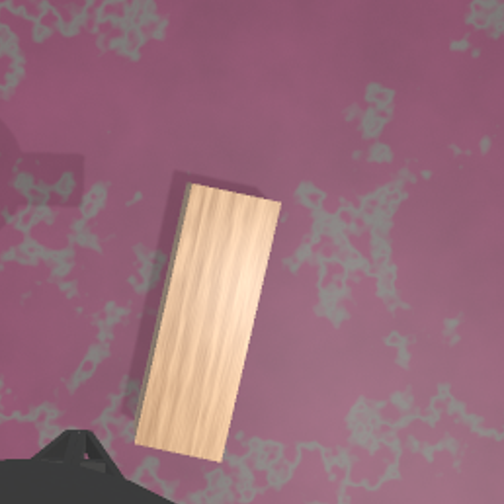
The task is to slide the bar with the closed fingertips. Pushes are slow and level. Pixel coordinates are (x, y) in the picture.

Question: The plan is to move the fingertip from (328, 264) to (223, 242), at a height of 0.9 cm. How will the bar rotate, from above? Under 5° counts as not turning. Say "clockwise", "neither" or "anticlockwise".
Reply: anticlockwise
